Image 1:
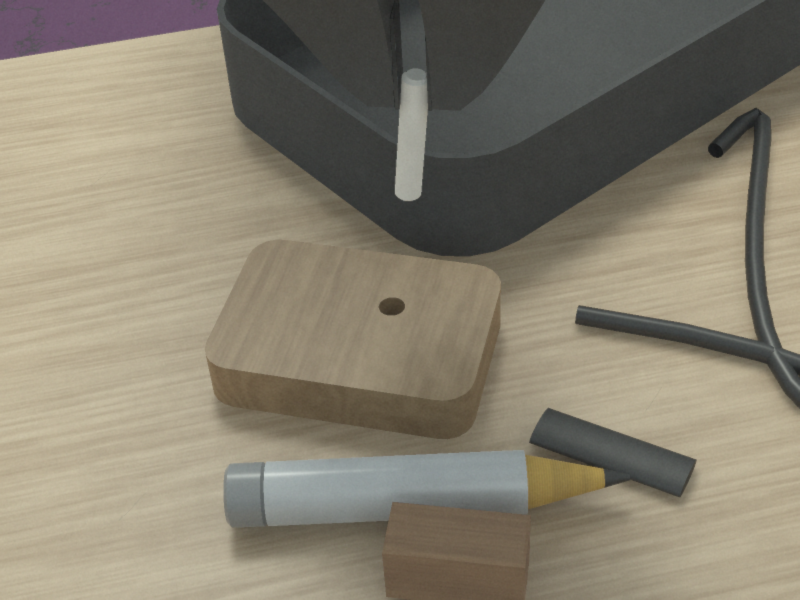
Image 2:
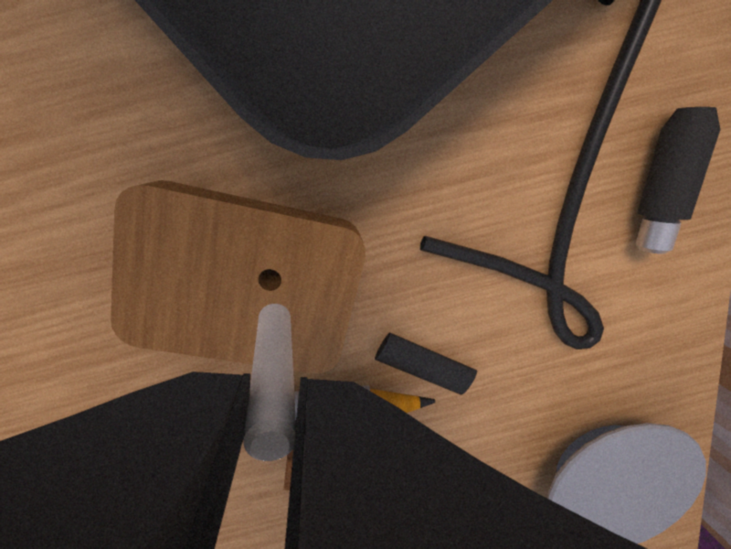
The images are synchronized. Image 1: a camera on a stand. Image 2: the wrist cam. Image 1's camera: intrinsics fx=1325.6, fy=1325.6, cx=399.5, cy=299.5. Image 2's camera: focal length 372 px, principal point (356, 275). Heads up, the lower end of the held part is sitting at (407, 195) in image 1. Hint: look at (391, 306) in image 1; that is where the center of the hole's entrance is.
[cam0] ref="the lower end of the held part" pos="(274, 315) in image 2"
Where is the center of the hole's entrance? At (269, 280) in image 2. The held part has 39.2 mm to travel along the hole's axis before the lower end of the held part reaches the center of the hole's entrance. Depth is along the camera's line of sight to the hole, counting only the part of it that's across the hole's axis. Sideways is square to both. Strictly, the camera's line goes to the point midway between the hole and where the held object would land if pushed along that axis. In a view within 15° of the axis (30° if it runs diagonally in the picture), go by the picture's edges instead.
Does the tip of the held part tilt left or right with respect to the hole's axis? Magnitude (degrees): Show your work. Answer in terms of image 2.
Tip at (274, 315)
30 mm back along its center line: (272, 394)
If it were straight, that would be at (254, 393)
The difference has a component of 17.7 px right
At about 6.0 px/mm, that's 17.7 / 6.0 = 2.9 mm
Its back end leans asin(2.9 / 30) = 6° that way, so its tip points left
Answer: Left, 6 degrees
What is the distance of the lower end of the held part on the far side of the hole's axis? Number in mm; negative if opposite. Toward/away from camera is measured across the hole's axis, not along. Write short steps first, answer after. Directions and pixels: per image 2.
Image 2: tip at (274, 315), hole at (269, 280)
Image 1: tip at (407, 195), hole at (391, 306)
Let g be the gap along the axis, d the offset away from image 2's camera, and s the offset to the right in image 2
s ≈ 4.4 mm
In image 2 it looks 7.8 mm out along the axis: 0.36 g + 0.93 d - 0.04 s = 7.8
In image 1 it looks 31.3 mm out along the axis: 0.72 g - 0.63 d - 0.29 s = 31.3
Solving: g = 39.4 mm, d = -6.7 mm
Answer: -6.7
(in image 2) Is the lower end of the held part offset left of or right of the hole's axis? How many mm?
Right, 4.4 mm
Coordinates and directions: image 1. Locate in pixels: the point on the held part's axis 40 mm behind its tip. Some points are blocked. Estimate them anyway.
(415, 78)
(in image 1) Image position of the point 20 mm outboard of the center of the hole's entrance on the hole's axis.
(388, 257)
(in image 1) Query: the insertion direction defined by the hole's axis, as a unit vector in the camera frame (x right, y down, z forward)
[0.05, 0.72, 0.69]
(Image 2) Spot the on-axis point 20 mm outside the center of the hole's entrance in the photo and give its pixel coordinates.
(261, 303)
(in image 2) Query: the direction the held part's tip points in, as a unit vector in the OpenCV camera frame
[-0.19, -0.34, 0.92]
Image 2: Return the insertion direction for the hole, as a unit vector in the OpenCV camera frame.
[-0.09, -0.33, 0.94]
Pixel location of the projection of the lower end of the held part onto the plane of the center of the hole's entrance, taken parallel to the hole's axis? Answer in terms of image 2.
(288, 266)
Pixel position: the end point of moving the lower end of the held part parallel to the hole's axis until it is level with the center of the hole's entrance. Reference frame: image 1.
(413, 295)
